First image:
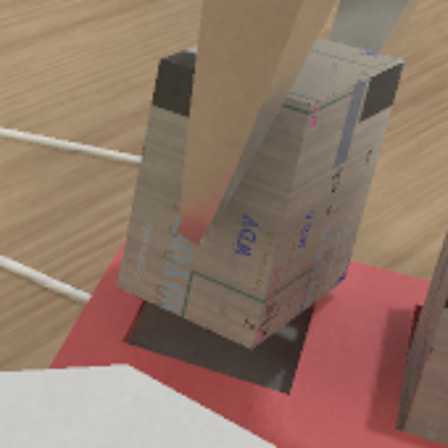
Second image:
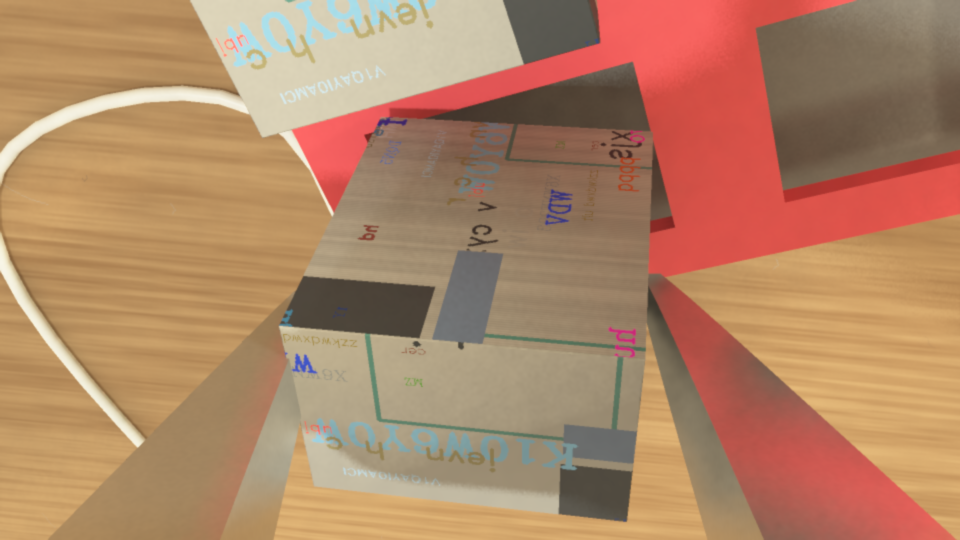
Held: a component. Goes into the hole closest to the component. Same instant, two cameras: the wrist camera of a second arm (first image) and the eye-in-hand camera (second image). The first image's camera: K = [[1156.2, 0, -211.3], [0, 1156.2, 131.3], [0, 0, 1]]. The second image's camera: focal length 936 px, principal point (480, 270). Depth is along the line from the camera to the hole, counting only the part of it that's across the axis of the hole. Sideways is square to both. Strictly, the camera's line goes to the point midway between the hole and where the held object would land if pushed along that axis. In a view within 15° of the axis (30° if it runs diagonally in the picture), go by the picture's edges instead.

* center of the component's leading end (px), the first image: (232, 284)
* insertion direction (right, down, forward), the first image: [-0.01, 0.89, 0.46]
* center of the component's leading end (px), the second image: (514, 202)
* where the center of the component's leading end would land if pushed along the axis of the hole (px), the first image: (227, 306)
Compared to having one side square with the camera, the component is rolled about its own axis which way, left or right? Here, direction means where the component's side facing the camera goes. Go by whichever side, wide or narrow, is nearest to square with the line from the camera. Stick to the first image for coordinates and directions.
left
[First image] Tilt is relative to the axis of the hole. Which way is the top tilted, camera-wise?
Away from the camera.
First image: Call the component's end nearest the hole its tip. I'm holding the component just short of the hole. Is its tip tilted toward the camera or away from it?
Toward the camera.
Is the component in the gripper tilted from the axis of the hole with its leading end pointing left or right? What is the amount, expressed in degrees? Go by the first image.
left, 1 deg
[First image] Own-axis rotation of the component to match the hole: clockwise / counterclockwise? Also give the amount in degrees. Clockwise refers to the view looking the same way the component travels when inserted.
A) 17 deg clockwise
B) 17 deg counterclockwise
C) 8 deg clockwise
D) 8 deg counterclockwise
B
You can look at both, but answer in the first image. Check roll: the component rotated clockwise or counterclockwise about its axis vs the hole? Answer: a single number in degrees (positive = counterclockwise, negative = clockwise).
-17
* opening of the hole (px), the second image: (522, 182)
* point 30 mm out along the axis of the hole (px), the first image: (248, 211)
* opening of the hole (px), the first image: (226, 309)
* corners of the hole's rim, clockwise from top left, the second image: (363, 134), (633, 61), (675, 227), (431, 282)
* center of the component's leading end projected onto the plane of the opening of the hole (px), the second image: (516, 184)
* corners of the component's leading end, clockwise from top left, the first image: (116, 287), (216, 230), (344, 281), (251, 349)
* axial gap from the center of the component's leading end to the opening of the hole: 7.0 mm
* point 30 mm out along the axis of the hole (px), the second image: (517, 267)
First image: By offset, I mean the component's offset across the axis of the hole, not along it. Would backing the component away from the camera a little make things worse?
Yes
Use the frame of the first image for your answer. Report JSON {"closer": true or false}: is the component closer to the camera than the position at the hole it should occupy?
{"closer": false}
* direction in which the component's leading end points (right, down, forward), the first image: [-0.06, 0.92, 0.38]
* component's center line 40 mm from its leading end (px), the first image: (265, 144)
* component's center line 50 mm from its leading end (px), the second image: (475, 373)
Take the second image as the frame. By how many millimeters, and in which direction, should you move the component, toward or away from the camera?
0.6 mm toward the camera
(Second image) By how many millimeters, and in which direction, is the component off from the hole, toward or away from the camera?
0.6 mm away from the camera
